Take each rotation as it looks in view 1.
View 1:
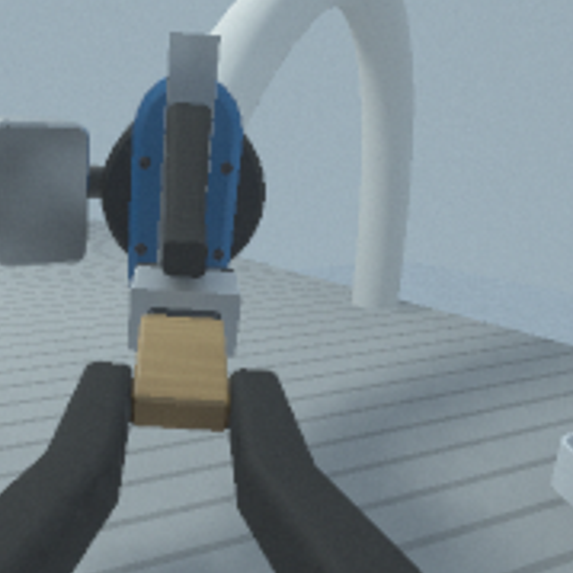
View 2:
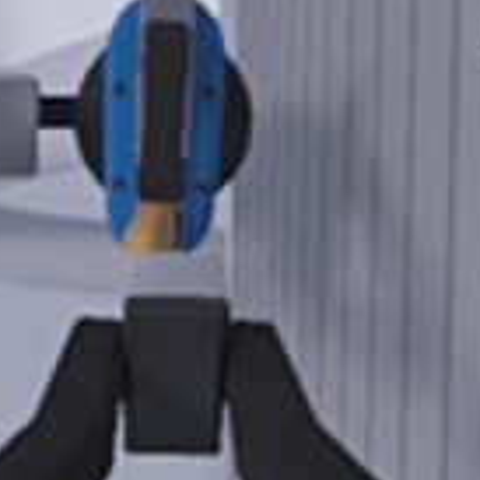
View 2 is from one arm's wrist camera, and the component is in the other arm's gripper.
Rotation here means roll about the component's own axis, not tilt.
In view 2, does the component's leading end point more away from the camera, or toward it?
Toward
